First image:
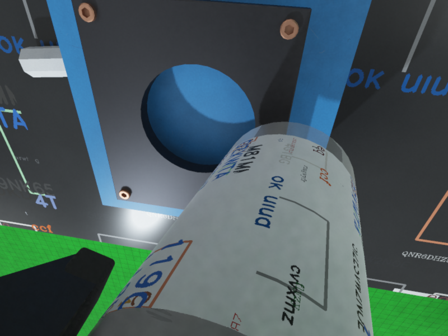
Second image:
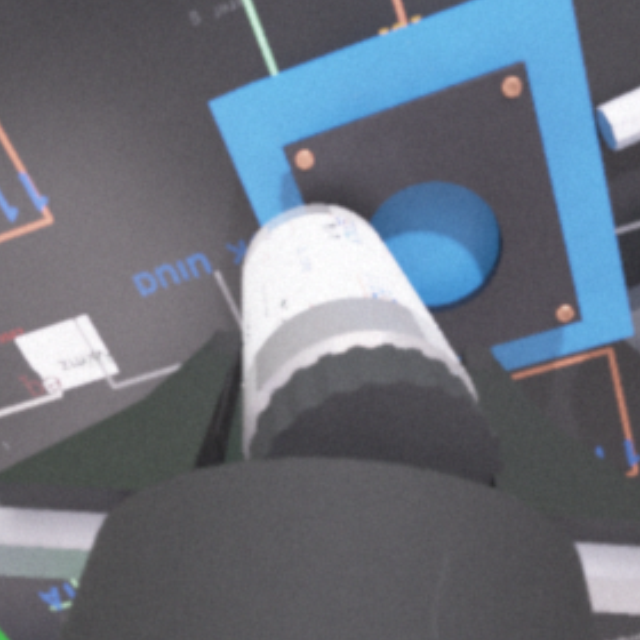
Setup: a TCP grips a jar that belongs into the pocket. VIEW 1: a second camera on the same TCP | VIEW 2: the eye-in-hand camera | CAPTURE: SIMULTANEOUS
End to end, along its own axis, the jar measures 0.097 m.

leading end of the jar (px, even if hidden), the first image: [285, 179]
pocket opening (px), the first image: [196, 124]
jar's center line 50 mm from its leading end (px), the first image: [248, 304]
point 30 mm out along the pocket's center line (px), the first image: [172, 168]
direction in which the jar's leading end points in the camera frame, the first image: [0.33, -0.47, 0.82]
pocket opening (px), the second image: [432, 250]
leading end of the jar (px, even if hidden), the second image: [315, 272]
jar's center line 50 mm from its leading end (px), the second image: [339, 351]
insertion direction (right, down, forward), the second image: [0.02, -0.40, 0.92]
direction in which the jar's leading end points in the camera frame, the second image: [-0.17, -0.40, 0.90]
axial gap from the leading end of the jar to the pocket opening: 14.2 mm
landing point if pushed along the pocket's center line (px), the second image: [319, 256]
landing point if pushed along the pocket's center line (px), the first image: [285, 158]

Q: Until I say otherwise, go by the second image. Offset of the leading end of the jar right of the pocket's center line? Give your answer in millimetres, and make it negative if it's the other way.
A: -36.9

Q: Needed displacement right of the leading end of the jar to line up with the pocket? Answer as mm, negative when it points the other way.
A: +36.9

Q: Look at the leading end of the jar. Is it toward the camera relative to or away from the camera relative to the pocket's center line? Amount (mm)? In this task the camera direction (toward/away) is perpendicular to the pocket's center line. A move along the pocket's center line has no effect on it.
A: away, 1.5 mm

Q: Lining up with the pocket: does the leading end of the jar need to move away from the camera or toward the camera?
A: toward

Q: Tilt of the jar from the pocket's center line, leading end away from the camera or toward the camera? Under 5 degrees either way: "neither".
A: neither

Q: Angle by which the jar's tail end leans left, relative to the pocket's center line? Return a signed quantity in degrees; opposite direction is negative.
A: -11

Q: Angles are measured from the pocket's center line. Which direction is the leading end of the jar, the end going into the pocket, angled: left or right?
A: left
